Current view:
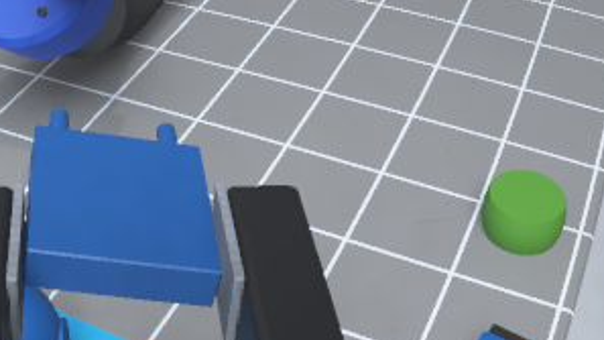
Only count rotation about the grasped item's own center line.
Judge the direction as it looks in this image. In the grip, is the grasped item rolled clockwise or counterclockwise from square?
clockwise
